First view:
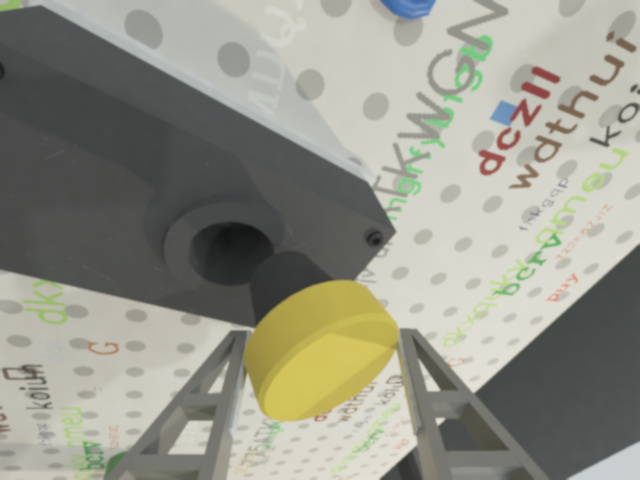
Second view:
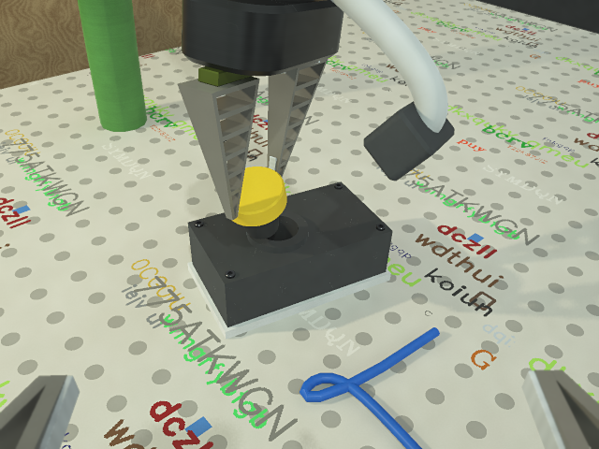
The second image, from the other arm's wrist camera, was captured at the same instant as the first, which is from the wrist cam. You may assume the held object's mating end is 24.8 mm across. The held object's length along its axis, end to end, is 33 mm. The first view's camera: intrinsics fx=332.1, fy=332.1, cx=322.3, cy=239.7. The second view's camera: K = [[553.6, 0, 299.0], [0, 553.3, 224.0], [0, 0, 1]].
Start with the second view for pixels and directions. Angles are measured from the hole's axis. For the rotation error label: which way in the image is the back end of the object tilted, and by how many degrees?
Left, 9°
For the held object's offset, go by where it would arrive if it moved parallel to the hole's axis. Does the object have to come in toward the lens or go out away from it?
out
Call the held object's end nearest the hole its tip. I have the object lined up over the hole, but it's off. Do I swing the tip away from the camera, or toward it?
Toward the camera.
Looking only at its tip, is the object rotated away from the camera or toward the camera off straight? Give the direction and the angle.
Away from the camera, 14°
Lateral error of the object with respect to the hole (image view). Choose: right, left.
Left
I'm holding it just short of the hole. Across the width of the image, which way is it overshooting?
To the left.
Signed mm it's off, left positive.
9.1 mm
